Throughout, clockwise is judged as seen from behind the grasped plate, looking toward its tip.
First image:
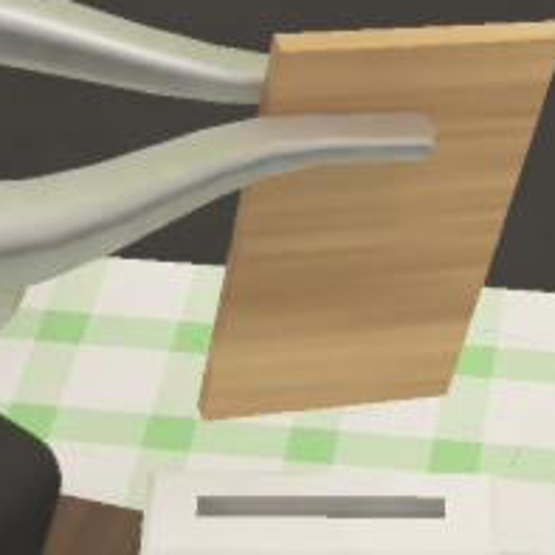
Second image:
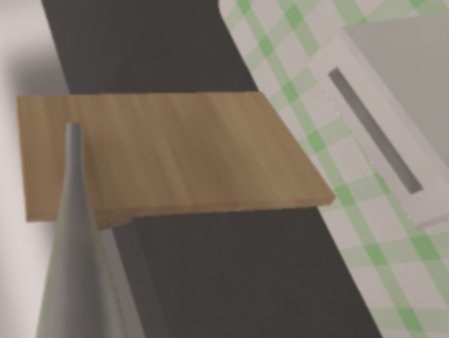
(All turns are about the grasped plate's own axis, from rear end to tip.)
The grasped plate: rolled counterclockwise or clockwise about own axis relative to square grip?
Clockwise
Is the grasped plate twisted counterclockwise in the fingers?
No
